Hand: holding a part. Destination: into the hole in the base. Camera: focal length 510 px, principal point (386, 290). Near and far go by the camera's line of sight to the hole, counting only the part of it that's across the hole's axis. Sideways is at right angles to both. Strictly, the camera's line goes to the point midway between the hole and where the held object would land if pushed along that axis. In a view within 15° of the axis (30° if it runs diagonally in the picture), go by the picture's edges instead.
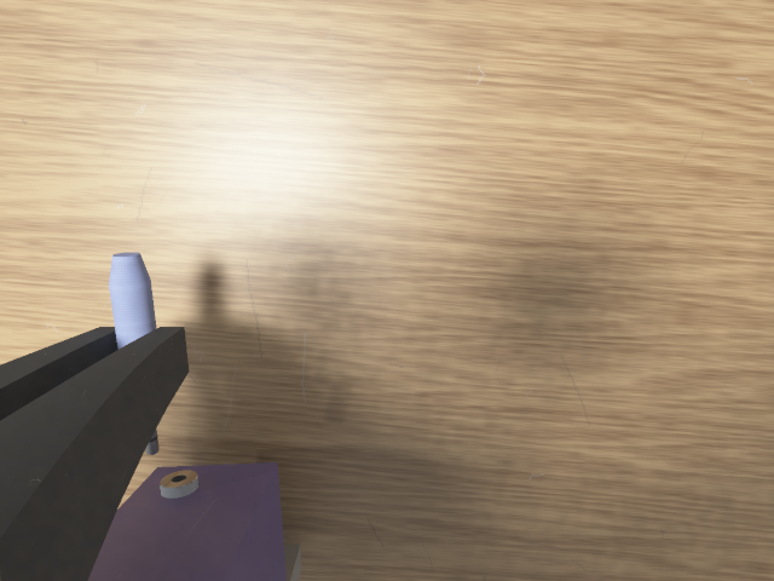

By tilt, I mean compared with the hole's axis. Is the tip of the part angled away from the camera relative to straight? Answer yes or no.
yes
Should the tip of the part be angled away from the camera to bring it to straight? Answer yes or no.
no
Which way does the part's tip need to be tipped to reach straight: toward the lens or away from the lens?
Toward the lens, by 7°.
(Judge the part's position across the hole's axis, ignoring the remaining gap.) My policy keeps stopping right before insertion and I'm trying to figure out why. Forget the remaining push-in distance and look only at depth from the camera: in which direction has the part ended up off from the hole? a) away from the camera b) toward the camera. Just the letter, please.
a
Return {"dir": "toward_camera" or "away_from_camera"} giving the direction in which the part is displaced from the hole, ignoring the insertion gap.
{"dir": "away_from_camera"}
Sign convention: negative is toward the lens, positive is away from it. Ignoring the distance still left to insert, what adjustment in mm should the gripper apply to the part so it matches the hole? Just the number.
-3.8
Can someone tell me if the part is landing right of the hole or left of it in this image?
It's landing left of it.
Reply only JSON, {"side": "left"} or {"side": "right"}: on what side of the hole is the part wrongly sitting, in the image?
{"side": "left"}
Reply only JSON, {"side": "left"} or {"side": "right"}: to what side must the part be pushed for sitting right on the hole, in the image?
{"side": "right"}
